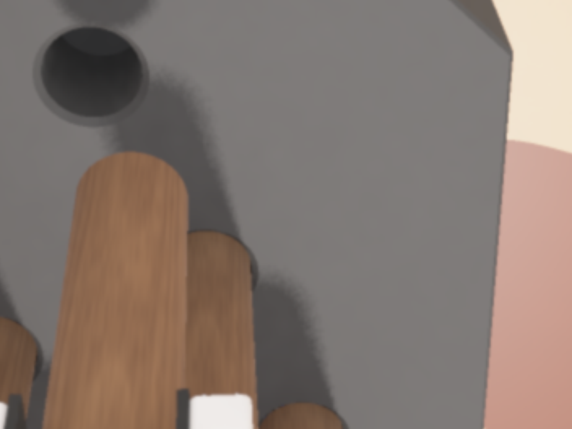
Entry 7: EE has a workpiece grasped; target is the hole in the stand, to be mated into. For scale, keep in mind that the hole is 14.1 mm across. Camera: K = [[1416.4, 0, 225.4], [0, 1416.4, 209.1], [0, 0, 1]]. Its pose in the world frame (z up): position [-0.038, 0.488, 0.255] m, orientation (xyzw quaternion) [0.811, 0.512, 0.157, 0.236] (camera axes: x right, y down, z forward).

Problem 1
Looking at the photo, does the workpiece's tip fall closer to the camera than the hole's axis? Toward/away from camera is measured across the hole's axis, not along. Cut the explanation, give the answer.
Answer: No
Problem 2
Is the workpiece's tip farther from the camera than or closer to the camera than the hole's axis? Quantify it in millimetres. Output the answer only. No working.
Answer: 0.9 mm farther
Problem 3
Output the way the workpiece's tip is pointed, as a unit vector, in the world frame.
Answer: [0.00, 0.00, -1.00]
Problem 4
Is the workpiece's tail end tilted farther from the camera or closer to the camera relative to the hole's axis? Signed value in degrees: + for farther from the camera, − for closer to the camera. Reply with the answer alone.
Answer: 0.0
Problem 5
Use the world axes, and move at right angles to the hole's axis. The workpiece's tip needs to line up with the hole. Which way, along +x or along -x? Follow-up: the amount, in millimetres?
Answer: 4.6 mm -x
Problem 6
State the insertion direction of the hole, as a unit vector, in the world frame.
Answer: [0.00, 0.00, -1.00]
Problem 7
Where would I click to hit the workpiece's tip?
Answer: x=131, y=200
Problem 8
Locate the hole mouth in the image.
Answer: x=91, y=76
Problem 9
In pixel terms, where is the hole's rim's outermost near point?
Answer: x=95, y=30
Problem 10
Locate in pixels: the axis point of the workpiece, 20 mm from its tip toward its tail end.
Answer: x=123, y=298
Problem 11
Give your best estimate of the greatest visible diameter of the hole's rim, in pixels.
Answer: 103
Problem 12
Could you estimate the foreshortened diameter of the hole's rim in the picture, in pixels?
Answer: 90
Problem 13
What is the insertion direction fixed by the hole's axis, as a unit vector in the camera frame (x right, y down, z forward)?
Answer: [-0.01, -0.54, 0.84]
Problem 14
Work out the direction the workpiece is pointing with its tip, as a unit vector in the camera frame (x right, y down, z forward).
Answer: [-0.01, -0.54, 0.84]
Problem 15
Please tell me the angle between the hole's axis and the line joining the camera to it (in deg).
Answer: 28.0
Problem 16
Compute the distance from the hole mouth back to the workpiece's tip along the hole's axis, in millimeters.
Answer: 28.8
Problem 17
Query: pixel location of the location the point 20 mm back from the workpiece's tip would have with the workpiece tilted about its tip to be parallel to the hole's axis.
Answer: x=123, y=298
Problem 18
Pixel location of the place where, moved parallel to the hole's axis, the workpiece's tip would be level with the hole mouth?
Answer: x=140, y=88
